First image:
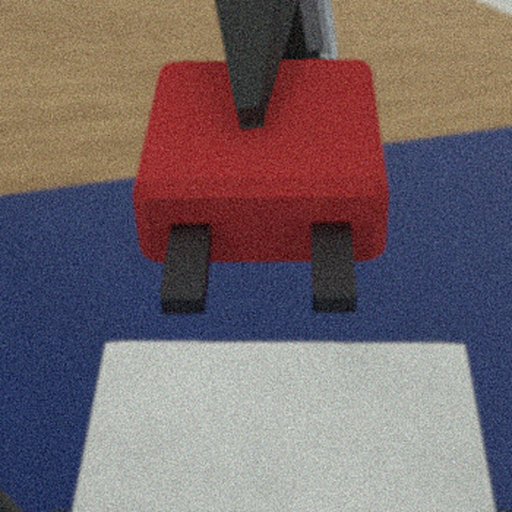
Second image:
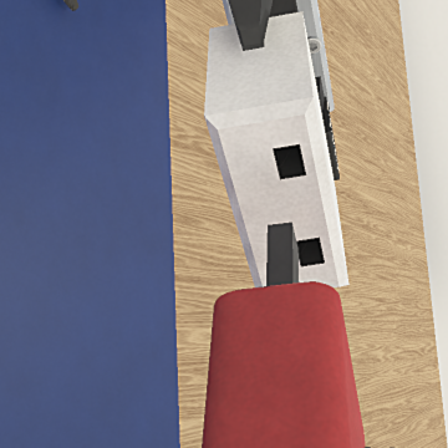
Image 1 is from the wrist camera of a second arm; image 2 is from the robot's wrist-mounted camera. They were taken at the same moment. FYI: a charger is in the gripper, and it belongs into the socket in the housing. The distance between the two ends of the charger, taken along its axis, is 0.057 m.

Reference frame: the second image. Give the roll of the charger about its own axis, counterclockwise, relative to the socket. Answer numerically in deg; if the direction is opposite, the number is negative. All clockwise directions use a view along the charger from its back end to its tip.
-1

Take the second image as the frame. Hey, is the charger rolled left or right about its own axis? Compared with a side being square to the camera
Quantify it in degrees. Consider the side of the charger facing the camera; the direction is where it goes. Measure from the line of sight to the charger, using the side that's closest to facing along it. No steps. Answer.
Left, 8 degrees

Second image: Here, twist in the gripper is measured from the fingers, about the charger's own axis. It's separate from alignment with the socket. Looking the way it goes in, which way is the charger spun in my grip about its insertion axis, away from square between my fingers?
Counterclockwise

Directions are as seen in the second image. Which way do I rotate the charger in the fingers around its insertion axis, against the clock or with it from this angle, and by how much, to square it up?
With the clock, 8°

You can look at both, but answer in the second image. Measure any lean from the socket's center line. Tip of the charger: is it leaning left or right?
Right.

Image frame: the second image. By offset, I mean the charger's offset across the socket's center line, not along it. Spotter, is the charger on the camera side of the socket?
No

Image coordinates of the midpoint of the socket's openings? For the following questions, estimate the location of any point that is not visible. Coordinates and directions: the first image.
(290, 362)

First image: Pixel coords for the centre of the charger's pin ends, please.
(258, 306)

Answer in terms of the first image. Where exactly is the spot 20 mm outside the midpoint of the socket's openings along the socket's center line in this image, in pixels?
(290, 256)

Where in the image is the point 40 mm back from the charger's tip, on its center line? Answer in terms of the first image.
(264, 146)

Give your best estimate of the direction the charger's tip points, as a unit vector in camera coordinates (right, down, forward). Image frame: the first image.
[-0.01, 0.59, -0.81]

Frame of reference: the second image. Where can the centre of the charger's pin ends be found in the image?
(293, 281)

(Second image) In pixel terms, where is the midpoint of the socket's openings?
(300, 209)

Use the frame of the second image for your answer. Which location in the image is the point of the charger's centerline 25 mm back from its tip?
(295, 410)

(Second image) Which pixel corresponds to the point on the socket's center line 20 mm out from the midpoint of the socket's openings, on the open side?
(307, 294)

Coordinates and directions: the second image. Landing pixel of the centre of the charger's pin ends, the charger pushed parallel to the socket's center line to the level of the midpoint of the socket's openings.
(289, 230)

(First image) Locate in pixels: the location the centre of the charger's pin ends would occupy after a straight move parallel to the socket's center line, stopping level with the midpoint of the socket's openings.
(255, 375)

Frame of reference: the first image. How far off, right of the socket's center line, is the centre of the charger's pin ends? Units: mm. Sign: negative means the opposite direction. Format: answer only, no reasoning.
-4.5
